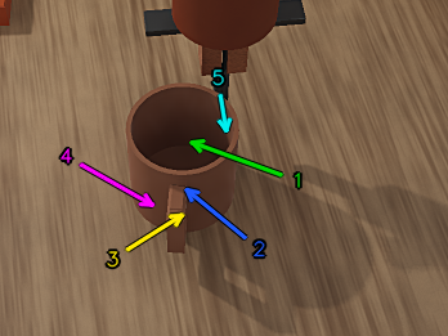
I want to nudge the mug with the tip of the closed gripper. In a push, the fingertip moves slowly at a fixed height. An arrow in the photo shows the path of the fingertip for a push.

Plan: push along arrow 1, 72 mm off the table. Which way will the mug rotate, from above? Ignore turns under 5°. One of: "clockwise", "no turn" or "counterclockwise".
no turn
